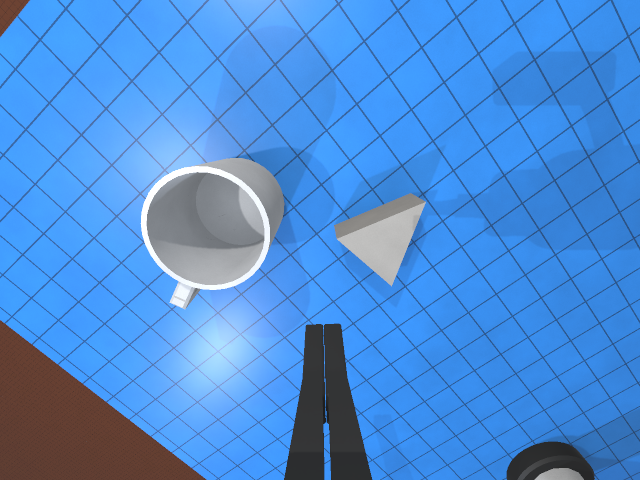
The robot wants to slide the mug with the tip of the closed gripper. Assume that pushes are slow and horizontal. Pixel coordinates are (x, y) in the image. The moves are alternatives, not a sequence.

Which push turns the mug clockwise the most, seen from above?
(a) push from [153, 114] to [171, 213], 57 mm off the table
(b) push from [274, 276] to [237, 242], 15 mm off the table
(b)

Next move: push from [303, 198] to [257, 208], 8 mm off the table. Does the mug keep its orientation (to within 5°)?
Yes

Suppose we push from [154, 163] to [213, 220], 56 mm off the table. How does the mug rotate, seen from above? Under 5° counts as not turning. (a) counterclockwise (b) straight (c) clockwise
b

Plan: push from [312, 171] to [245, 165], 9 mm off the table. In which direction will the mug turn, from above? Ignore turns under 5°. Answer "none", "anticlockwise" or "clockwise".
anticlockwise

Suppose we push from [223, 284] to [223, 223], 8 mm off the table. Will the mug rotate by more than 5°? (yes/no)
yes

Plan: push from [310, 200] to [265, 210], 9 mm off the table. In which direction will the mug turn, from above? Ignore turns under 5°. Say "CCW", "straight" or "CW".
straight

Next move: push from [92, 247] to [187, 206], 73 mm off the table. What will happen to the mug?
It slides, and turns clockwise by about 25° (seen from above).

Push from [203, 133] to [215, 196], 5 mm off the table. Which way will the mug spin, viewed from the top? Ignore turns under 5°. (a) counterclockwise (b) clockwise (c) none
a

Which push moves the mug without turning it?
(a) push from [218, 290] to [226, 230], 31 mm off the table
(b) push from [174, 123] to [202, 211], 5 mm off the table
(a)

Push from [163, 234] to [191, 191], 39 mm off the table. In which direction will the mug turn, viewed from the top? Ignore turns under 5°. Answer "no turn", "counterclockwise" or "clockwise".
clockwise
